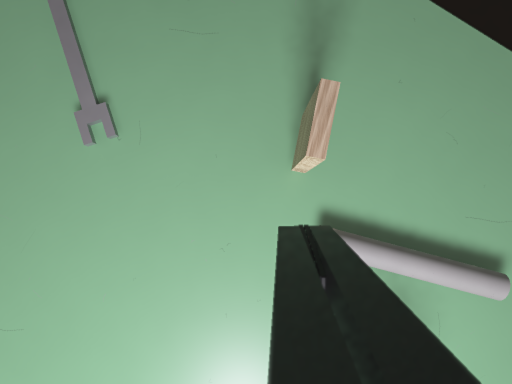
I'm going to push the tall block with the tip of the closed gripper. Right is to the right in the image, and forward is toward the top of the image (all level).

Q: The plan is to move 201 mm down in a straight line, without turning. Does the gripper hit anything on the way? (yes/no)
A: no
